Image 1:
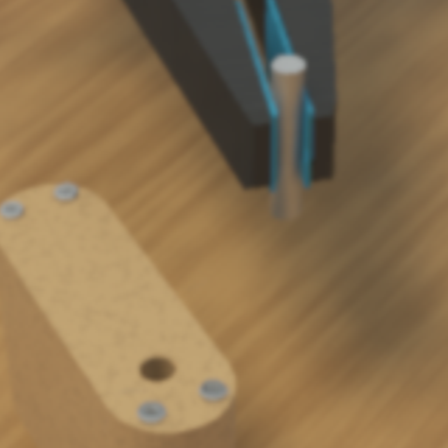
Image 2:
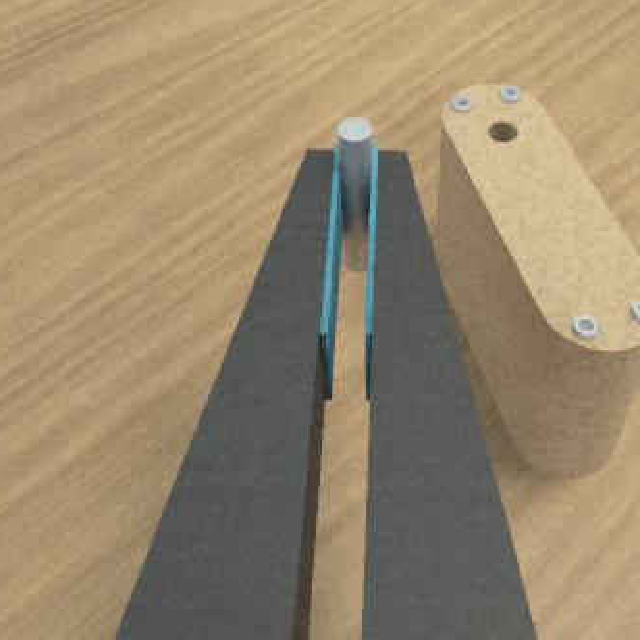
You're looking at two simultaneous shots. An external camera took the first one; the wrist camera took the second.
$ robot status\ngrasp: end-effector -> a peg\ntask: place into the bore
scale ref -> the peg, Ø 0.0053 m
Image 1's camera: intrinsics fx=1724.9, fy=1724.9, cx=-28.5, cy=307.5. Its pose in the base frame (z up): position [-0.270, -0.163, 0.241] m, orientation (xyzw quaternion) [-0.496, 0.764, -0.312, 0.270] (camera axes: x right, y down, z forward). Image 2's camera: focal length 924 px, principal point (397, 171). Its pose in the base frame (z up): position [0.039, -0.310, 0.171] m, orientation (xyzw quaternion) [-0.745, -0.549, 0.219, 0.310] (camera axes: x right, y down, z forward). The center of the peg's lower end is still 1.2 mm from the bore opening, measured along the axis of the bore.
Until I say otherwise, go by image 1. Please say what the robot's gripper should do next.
Shift the peg 21.7 mm left and 38.9 mm toward the camera. Then slide it straight in.
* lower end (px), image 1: (285, 210)
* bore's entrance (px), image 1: (157, 368)
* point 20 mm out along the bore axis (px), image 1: (153, 275)
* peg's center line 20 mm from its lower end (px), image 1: (287, 118)
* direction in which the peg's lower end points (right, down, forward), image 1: [0.10, 0.74, 0.66]
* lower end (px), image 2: (358, 260)
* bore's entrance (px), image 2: (502, 131)
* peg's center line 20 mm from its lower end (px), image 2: (356, 180)
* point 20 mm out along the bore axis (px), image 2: (512, 52)
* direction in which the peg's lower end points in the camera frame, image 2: [-0.01, 0.70, 0.71]
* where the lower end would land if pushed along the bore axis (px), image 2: (358, 264)
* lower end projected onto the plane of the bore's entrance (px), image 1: (285, 216)
